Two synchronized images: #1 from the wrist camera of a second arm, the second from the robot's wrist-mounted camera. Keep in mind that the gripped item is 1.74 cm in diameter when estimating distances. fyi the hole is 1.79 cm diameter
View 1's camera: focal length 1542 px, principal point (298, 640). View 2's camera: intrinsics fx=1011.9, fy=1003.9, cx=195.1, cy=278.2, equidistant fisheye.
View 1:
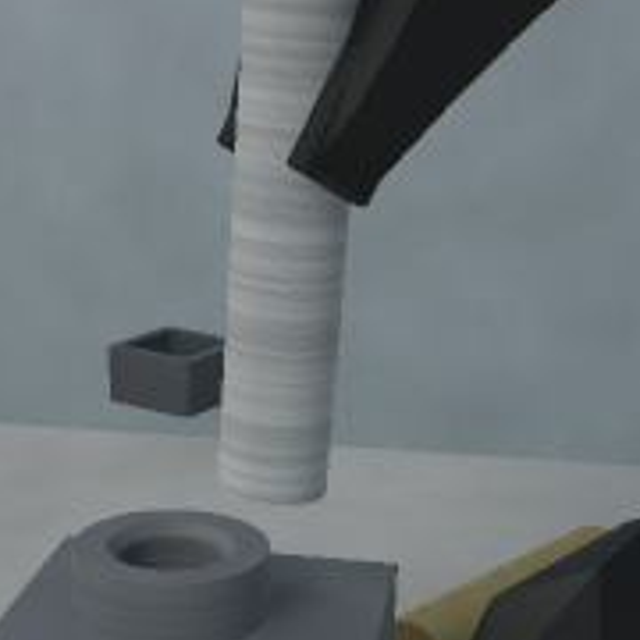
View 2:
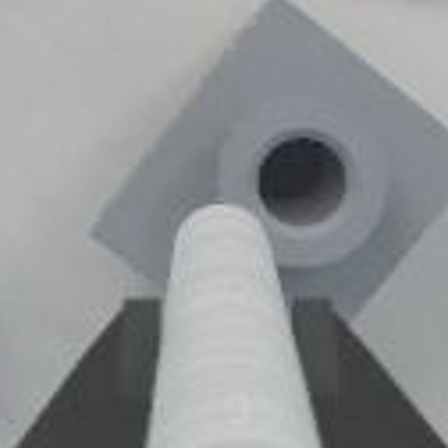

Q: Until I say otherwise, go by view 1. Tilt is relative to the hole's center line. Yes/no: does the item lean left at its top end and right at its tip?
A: no
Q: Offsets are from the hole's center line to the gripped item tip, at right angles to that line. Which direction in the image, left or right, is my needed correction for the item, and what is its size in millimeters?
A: Left, 17 mm
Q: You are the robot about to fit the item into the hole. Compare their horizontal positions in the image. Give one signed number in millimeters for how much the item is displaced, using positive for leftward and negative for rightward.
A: -17 mm
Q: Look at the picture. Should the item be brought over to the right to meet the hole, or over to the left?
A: left
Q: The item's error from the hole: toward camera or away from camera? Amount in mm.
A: Toward camera, 10 mm.
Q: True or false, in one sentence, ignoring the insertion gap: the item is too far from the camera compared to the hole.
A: False, it is not too far from the camera.
